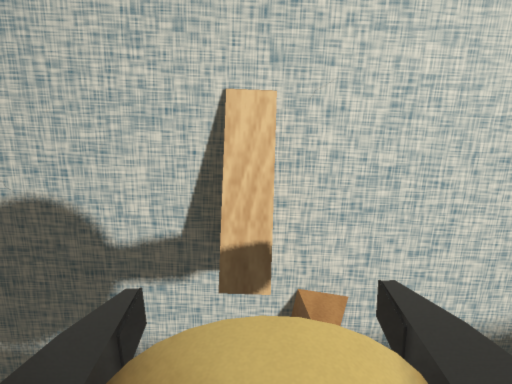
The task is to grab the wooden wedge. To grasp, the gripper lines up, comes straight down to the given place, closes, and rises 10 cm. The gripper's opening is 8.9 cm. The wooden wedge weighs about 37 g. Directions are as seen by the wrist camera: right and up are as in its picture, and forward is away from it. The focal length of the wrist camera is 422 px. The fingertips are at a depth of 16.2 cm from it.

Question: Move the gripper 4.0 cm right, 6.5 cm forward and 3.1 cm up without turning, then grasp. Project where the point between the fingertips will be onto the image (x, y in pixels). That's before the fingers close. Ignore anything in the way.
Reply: (333, 212)

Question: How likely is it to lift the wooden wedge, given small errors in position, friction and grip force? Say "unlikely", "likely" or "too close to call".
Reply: unlikely
